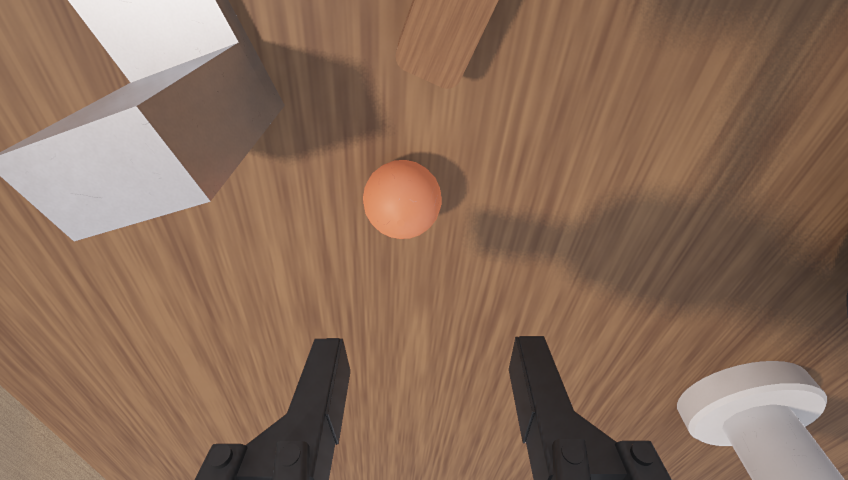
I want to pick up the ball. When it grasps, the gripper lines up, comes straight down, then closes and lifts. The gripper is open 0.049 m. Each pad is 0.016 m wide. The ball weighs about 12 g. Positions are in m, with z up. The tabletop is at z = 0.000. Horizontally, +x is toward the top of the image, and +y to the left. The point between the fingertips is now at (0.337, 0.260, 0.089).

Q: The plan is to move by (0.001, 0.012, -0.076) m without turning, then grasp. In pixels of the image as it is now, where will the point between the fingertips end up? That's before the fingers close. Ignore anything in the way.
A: (401, 207)

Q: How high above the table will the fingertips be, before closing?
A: 0.013 m

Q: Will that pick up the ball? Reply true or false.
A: true

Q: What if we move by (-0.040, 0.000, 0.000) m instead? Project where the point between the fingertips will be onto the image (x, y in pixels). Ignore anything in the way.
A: (428, 420)

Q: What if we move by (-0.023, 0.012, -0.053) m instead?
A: (401, 283)
